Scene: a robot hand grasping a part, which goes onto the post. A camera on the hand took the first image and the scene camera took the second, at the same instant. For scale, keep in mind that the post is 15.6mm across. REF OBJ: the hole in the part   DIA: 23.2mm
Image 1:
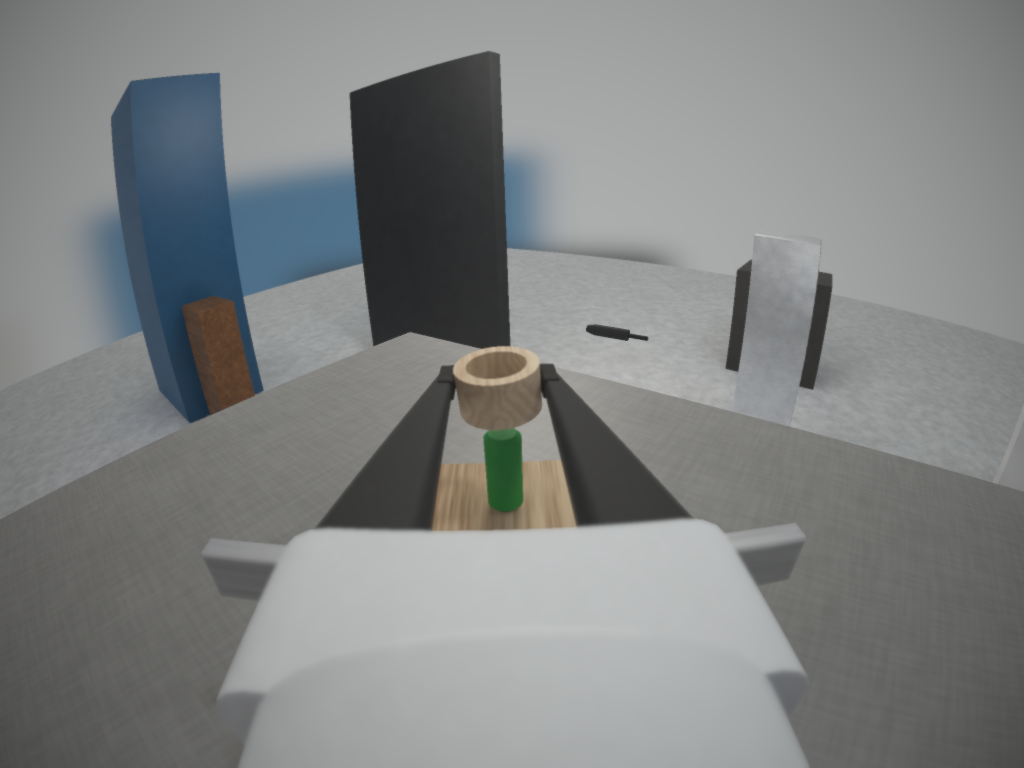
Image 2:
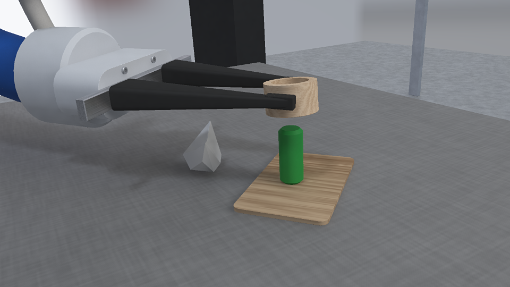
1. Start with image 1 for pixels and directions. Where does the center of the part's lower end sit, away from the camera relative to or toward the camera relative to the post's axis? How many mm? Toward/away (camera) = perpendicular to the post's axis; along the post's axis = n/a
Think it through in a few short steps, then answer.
Image 1: lower end at [501, 407], post at [502, 432]
Image 2: lower end at [292, 111], post at [290, 128]
Let g be the gap along the axis, d the offset away from image 1's camera, and s the offset to the right in image 1
s ≈ 0.1 mm
In image 1 it looks 9.9 mm out along the axis: 0.86 g + 0.51 d = 9.9
In image 2 it looks 1.2 mm across the axis (right is positive): 0.96 d - 0.28 s = 1.2
Solving: g = 10.8 mm, d = 1.3 mm
Answer: 1.3 mm away

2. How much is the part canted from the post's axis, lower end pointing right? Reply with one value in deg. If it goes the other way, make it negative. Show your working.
Lower end at [501, 407]
10 mm back along its center line: [498, 385]
If it were straight, that would be at [500, 384]
The difference has a component of 1.5 px left
At about 2.6 px/mm, that's 1.5 / 2.6 = 0.6 mm
Its upper end leans asin(0.6 / 10) = 3° that way, so its lower end points right
Answer: +3

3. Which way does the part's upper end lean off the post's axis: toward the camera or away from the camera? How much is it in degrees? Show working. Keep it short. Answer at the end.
Lower end at [501, 407]
10 mm back along its center line: [498, 385]
If it were straight, that would be at [500, 384]
The difference has a component of 0.7 px toward the camera
At about 1.09 px/mm, that's 0.7 / 1.09 = 0.6 mm
Its upper end leans asin(0.6 / 10) = 3° that way, so its lower end points away from the camera
Answer: 3° toward
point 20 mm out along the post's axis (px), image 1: [500, 387]
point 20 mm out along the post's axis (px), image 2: [289, 96]
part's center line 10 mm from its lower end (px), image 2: [290, 95]
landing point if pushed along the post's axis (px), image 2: [292, 128]
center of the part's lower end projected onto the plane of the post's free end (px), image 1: [502, 430]
